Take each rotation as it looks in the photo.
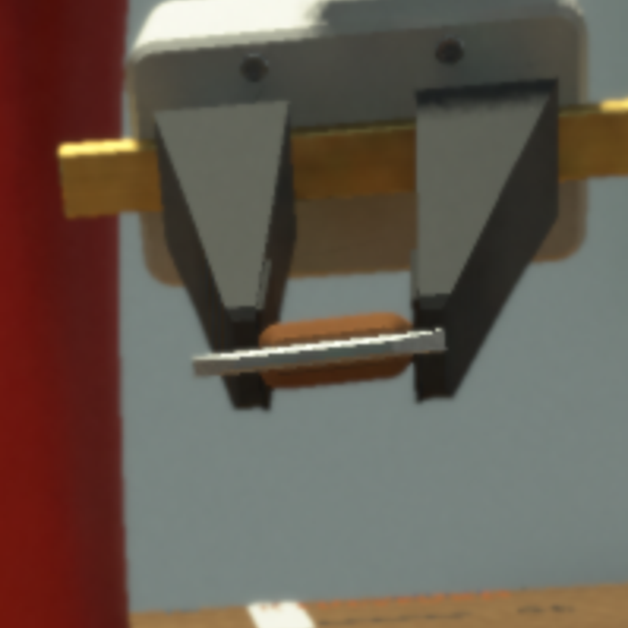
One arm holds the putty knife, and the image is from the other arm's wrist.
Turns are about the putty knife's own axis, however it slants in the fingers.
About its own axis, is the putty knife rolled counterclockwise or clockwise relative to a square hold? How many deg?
3 deg counterclockwise

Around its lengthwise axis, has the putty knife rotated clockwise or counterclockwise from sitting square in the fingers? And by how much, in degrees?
3 deg counterclockwise
